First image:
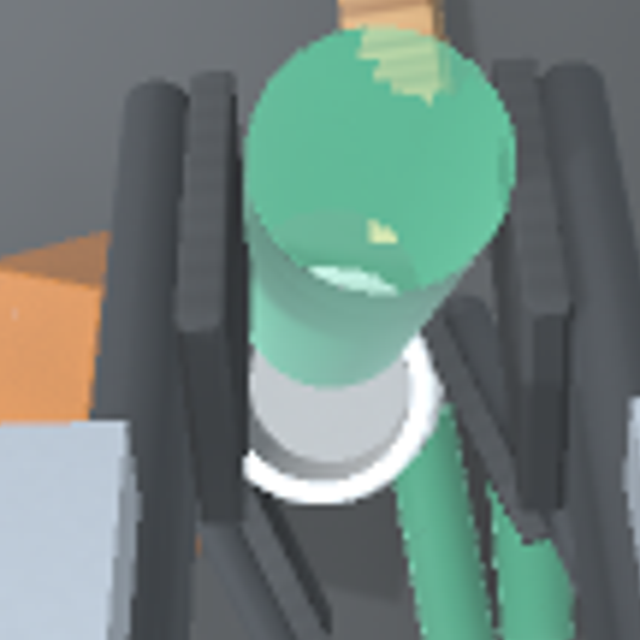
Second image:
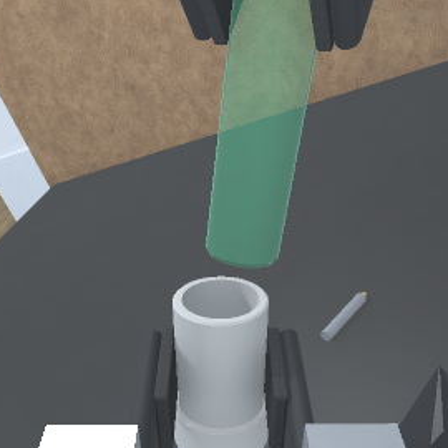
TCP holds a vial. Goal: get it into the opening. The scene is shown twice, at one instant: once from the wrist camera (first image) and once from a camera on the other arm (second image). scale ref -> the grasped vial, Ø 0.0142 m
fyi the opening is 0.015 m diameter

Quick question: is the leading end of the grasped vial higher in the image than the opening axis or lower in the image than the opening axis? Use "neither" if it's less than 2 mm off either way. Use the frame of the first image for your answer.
Higher

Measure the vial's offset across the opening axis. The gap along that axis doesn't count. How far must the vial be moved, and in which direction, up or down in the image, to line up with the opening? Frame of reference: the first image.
7.4 mm down

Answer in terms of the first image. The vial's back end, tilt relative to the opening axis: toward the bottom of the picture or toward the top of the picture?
Up

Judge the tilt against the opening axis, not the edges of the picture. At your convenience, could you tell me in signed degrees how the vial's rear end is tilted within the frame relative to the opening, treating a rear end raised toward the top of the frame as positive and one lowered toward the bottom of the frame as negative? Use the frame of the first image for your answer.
+7°

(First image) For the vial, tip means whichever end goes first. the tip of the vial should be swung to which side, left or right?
right

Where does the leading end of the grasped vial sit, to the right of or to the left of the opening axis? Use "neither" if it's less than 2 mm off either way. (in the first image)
neither
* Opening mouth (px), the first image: (321, 391)
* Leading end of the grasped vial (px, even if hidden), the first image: (330, 299)
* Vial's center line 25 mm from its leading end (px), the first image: (348, 249)
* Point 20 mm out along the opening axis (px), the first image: (312, 401)
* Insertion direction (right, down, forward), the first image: [0.03, 0.01, 1.00]
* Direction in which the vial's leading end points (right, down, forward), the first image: [-0.04, 0.14, 0.99]
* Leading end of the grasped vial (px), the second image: (241, 255)
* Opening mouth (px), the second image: (220, 298)
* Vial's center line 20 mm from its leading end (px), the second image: (257, 146)
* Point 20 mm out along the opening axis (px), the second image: (220, 195)
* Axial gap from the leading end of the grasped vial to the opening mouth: 0.60 cm
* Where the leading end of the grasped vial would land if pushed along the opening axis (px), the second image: (240, 282)
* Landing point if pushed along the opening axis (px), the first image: (332, 300)

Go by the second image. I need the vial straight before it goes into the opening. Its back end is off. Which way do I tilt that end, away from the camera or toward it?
Toward the camera.
